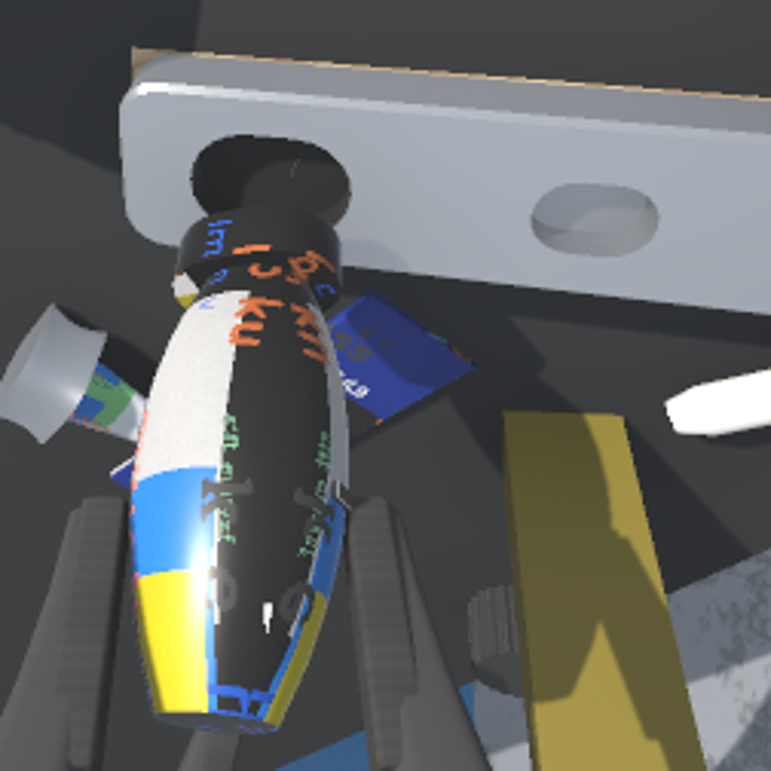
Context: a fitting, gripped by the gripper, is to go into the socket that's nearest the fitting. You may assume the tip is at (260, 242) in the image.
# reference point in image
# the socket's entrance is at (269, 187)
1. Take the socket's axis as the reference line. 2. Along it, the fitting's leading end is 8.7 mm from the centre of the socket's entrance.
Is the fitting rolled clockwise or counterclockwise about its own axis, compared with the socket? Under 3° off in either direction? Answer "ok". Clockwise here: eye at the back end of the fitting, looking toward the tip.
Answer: counterclockwise
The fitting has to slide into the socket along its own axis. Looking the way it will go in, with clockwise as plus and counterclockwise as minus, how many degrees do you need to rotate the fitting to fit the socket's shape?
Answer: +22.9°
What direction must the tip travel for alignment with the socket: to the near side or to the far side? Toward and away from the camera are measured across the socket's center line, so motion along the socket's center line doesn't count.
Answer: near side
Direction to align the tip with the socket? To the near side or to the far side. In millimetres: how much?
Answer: near side, 6.6 mm
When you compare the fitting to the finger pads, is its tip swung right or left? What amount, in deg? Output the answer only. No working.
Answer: right, 5.7°
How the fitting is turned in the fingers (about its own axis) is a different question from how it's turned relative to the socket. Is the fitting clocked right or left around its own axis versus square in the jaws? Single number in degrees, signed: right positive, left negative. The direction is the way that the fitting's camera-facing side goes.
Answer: -25.0
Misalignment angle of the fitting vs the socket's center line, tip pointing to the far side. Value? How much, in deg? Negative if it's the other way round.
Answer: -15.1
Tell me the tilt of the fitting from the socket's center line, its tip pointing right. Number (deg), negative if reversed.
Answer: -6.6
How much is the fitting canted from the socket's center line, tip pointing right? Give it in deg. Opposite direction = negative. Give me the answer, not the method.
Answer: -6.6
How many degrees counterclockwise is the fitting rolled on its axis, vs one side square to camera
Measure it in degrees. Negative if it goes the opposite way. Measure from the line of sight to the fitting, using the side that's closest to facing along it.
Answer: 26.9
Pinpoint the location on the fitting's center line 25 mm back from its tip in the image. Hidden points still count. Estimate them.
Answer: (248, 365)
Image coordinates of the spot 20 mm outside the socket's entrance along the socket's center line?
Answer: (253, 253)
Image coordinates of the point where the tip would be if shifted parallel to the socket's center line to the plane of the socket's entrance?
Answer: (266, 215)
